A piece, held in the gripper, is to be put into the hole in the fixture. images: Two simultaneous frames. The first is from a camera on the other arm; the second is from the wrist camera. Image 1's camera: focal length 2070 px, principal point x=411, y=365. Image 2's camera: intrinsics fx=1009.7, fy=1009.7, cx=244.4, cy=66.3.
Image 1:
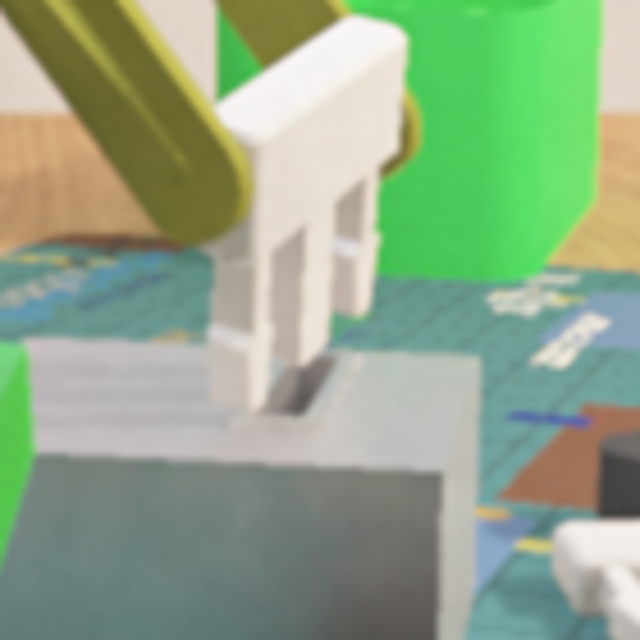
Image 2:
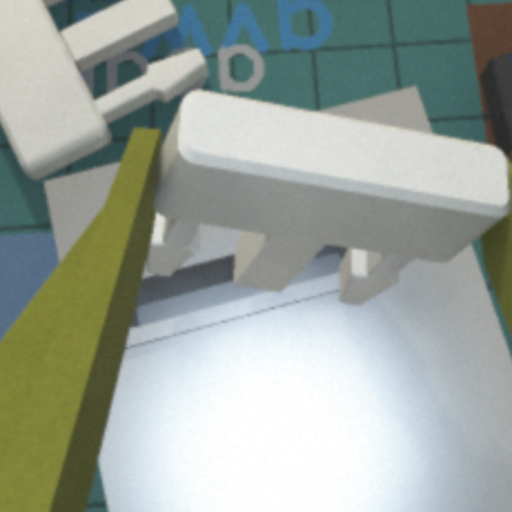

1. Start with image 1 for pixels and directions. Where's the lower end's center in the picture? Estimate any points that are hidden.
x=292, y=351
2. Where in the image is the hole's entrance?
x=300, y=382
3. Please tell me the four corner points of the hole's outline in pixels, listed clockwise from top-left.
x=296, y=352, x=343, y=354, x=304, y=417, x=250, y=415
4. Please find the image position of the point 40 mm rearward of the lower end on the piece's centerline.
x=306, y=73
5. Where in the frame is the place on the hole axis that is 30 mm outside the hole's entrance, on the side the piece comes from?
x=301, y=161
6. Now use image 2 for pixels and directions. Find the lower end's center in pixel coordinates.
x=257, y=269
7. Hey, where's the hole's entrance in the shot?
x=241, y=275
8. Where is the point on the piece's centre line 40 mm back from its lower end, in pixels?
x=353, y=151
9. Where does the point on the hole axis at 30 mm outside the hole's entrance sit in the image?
x=236, y=232
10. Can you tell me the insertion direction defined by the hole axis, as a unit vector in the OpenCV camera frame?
[0.02, 0.37, 0.93]
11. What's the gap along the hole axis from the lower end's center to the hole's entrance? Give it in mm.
5 mm
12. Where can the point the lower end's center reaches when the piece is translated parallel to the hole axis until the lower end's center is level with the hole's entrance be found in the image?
x=257, y=275
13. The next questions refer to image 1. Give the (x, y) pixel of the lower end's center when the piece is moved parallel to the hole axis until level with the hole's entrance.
x=292, y=386
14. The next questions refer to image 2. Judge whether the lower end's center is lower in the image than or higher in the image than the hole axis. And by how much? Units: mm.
0 mm
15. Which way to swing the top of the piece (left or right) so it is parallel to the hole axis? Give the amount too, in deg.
Left, 16°
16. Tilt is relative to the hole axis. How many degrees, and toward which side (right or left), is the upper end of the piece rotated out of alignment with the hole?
16° to the right
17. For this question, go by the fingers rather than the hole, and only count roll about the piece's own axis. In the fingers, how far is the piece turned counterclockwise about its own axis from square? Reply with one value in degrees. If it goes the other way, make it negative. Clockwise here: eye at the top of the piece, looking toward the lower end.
1
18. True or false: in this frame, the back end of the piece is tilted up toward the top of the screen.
True
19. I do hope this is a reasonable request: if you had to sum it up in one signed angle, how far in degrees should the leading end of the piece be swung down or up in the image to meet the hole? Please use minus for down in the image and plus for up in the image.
+9°
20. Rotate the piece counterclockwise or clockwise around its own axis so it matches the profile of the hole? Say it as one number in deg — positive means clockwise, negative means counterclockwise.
-20
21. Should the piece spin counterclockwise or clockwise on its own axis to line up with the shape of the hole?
Counterclockwise
